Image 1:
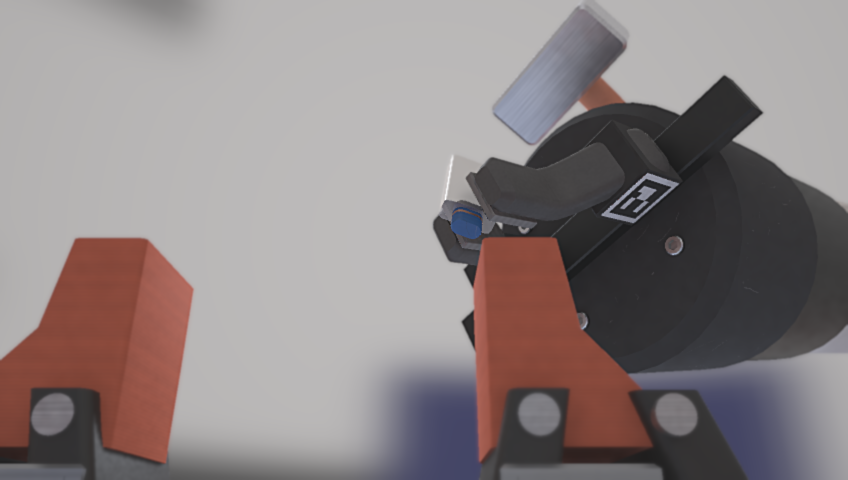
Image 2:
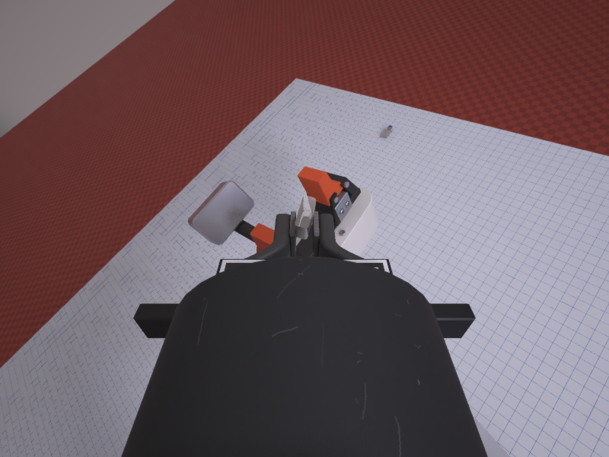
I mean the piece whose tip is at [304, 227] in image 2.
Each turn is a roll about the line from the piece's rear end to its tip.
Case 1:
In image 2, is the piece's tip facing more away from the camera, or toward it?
Away

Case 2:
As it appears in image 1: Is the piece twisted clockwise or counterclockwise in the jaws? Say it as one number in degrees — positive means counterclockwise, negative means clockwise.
16
